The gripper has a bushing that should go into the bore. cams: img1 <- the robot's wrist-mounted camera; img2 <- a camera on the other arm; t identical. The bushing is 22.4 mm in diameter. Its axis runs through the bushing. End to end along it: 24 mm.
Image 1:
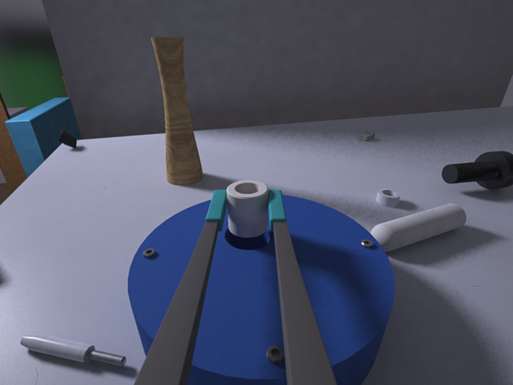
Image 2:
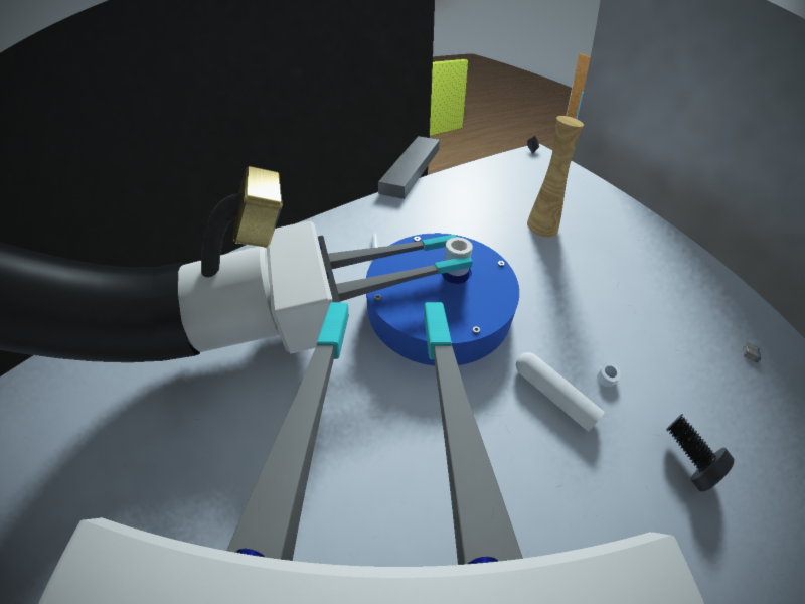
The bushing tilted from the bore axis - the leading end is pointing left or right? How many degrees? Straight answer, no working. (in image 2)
0.0 degrees
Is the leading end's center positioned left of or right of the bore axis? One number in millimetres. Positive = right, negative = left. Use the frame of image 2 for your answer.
-0.2
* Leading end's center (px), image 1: [248, 226]
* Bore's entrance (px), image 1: [249, 234]
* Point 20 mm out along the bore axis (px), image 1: [248, 204]
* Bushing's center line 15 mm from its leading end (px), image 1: [247, 203]
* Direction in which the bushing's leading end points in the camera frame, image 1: [0.00, 0.89, 0.46]
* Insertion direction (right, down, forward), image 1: [0.00, 0.89, 0.46]
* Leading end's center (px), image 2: [456, 266]
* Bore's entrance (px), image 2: [455, 272]
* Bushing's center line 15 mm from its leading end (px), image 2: [458, 253]
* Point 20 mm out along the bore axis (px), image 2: [458, 254]
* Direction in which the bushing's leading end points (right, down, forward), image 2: [0.00, 0.66, 0.75]
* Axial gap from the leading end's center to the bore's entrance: 5.8 mm
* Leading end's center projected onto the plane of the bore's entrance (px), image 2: [455, 271]
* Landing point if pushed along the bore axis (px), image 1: [248, 234]
